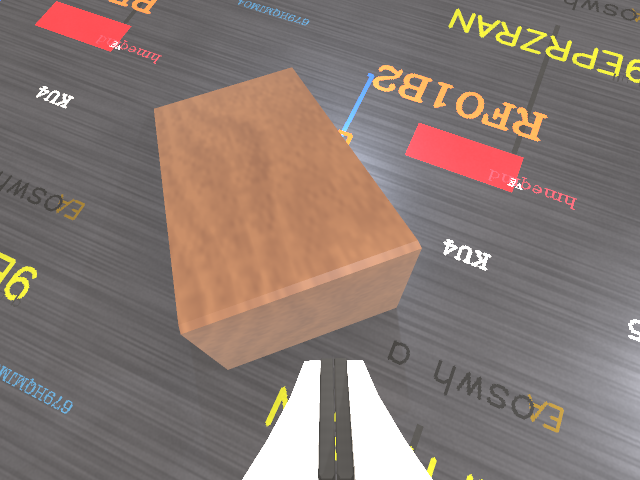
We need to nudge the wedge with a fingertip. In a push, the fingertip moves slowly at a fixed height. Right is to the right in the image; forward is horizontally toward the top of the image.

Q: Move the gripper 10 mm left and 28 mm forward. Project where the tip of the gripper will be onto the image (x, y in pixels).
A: (288, 249)

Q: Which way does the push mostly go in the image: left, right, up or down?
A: up

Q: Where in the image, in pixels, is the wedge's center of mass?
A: (271, 216)

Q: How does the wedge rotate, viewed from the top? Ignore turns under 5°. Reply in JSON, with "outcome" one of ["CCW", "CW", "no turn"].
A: {"outcome": "no turn"}

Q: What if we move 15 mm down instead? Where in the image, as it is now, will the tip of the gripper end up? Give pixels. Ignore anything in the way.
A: (334, 389)

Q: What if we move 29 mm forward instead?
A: (332, 245)
